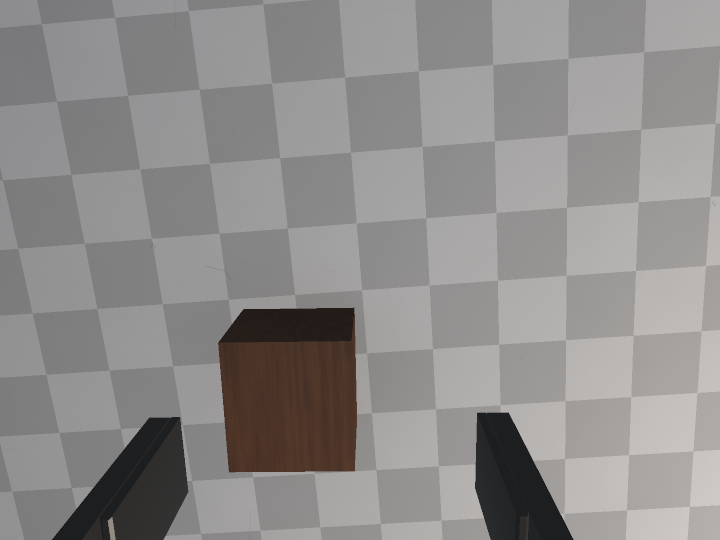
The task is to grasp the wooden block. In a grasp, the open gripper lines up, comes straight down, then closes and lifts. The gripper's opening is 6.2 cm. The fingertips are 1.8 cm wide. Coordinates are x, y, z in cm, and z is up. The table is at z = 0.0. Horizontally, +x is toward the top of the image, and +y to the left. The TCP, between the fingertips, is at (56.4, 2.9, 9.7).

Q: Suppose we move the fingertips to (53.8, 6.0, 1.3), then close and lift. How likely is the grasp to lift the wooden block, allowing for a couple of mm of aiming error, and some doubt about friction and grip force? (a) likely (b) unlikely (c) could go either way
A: b

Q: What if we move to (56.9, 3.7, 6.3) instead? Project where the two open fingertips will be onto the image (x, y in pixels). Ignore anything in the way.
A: (196, 365) and (423, 361)

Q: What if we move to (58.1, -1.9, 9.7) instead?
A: (409, 378) and (715, 373)

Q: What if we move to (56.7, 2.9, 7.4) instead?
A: (214, 391) and (458, 387)

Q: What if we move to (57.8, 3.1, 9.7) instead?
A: (169, 392) and (468, 387)

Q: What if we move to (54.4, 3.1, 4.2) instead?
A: (239, 413) and (434, 410)

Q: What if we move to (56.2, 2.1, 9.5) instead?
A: (224, 456) and (510, 453)

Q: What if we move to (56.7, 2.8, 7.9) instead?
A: (212, 400) and (465, 396)
